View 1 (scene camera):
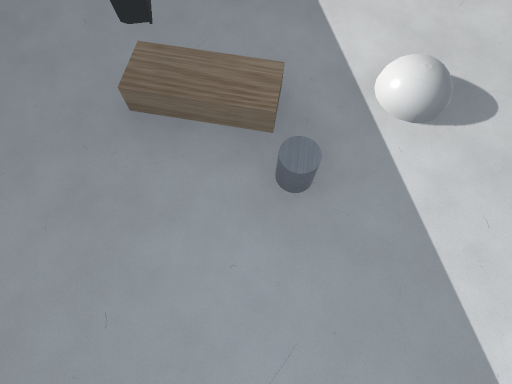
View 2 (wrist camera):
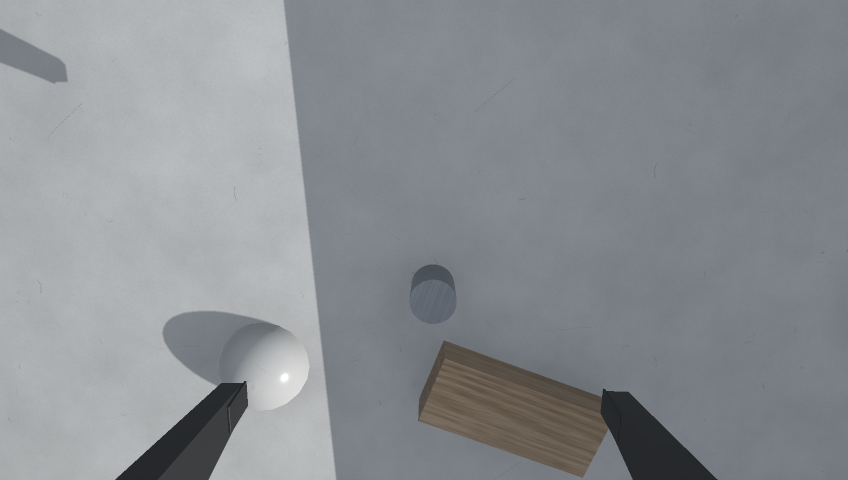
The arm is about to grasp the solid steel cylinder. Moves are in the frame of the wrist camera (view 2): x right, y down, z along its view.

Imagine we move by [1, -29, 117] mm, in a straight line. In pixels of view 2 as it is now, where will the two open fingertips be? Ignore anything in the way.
[322, 274] and [530, 278]

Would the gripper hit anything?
Yes

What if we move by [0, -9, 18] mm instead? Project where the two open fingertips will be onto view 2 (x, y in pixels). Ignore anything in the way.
[264, 352] and [583, 358]

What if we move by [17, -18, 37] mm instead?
[325, 317] and [615, 323]

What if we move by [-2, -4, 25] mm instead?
[265, 361] and [572, 367]

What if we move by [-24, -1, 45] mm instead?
[223, 359] and [501, 364]
